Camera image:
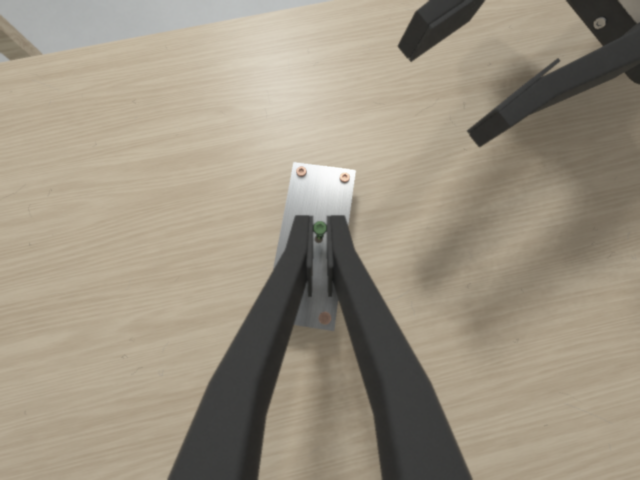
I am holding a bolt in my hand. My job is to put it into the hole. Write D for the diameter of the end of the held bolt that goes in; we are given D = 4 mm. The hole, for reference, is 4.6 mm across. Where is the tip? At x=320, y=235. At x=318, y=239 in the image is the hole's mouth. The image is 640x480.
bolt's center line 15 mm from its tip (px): x=320, y=230
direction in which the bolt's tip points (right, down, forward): [0.00, 0.16, 0.99]
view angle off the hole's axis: 15°
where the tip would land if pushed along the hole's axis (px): x=320, y=239
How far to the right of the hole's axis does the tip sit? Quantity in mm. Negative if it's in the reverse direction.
+0.8
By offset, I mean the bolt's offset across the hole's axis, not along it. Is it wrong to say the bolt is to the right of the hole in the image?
No
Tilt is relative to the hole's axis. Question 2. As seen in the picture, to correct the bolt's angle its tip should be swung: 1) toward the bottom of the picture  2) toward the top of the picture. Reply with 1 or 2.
1
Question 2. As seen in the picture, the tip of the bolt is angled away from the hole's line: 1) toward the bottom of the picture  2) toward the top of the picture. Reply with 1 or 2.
2
